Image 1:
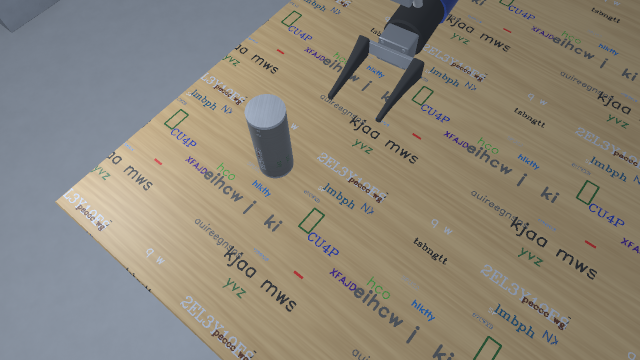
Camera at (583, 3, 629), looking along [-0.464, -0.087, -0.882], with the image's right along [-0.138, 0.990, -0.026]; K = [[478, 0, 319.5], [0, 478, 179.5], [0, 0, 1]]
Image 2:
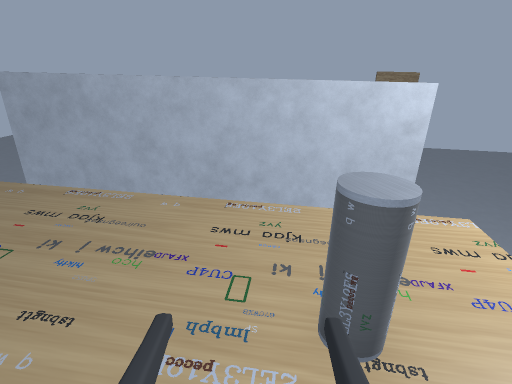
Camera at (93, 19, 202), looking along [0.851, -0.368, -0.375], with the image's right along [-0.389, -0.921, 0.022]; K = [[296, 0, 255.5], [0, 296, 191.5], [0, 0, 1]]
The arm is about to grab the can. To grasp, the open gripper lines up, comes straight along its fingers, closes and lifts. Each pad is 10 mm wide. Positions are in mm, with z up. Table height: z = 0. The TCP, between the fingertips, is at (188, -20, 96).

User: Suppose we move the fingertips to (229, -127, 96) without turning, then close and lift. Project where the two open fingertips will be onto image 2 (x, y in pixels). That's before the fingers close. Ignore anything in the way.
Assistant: (320, 235) and (418, 237)

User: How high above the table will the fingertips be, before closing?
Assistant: 96 mm

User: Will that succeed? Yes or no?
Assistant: Yes
